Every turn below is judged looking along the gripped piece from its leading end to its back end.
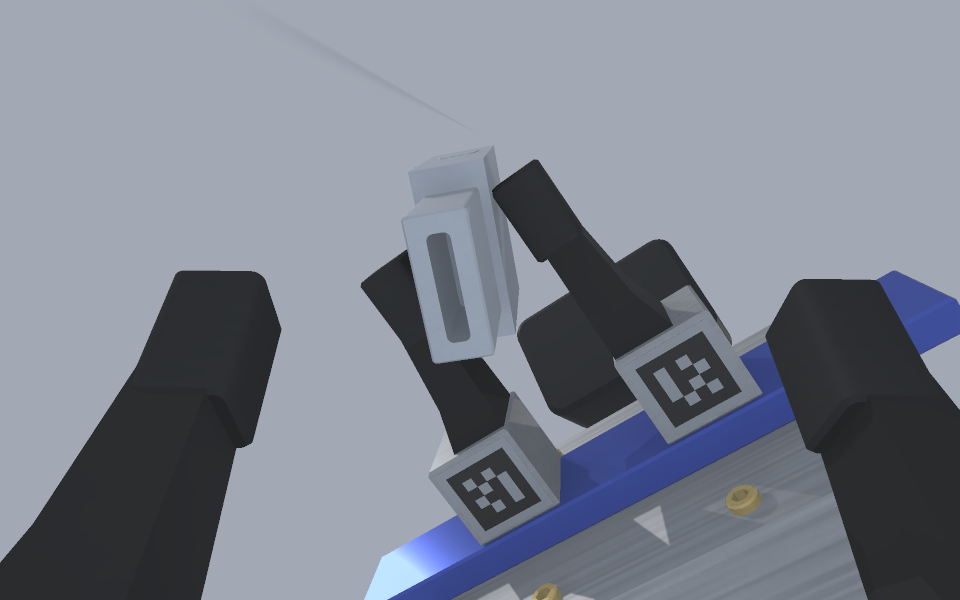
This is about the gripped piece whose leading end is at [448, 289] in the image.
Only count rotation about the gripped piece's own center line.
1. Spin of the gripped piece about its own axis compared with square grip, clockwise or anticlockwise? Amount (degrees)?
clockwise, 25.0°
